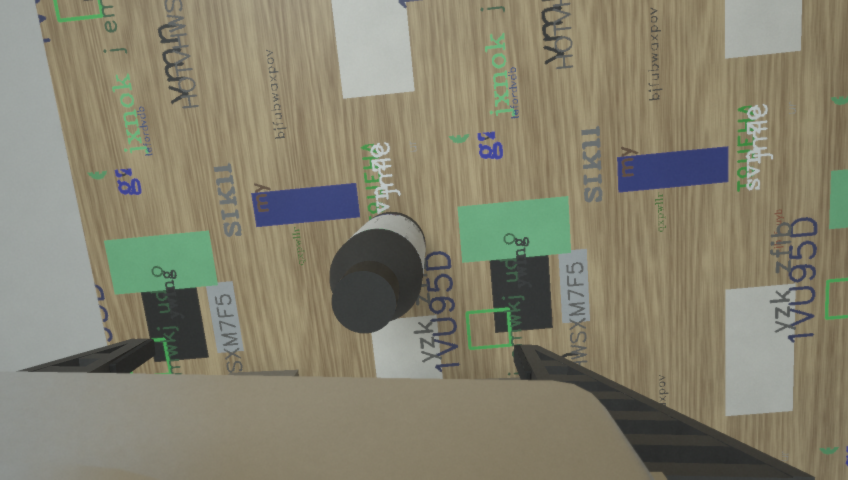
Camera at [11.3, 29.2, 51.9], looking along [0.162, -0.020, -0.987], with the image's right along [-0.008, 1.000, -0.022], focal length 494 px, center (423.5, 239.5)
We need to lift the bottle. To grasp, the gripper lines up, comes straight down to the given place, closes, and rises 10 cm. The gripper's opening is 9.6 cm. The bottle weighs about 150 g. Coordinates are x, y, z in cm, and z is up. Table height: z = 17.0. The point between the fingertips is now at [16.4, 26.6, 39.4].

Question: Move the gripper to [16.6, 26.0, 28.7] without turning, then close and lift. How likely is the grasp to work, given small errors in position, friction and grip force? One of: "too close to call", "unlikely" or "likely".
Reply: too close to call

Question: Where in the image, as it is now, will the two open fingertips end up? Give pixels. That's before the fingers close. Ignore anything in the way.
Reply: [266, 267] and [465, 269]

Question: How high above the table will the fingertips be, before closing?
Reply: 11.7 cm
